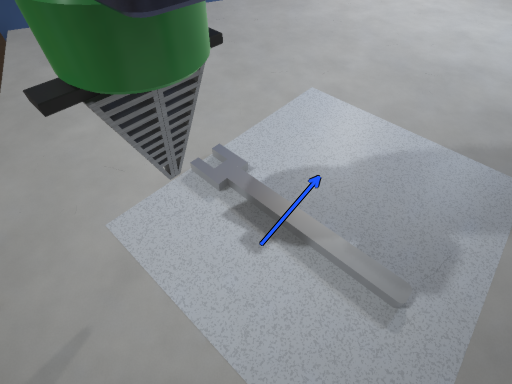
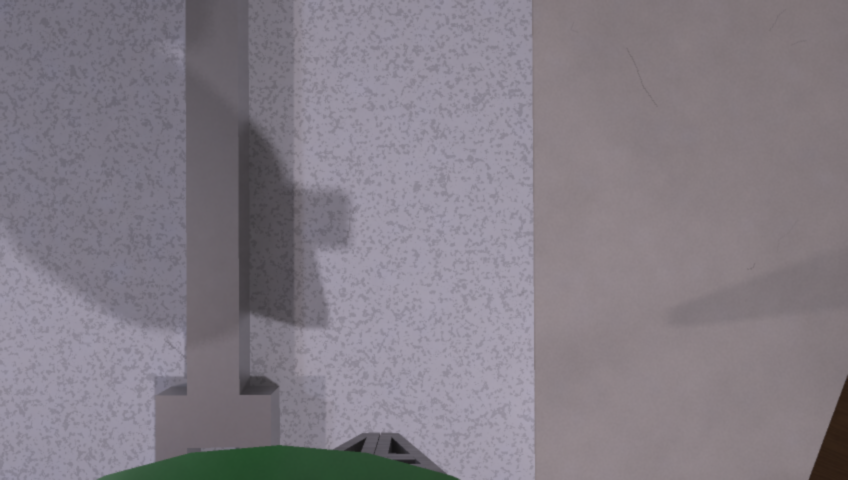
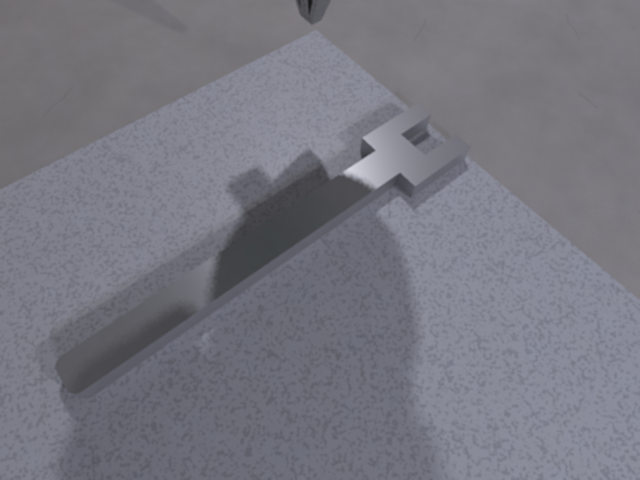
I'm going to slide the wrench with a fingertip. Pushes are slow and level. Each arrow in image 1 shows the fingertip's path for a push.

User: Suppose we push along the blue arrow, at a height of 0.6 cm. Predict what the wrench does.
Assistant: It slides, and turns counterclockwise by about 35° (seen from above).

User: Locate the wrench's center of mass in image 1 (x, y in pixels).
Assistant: [278, 208]
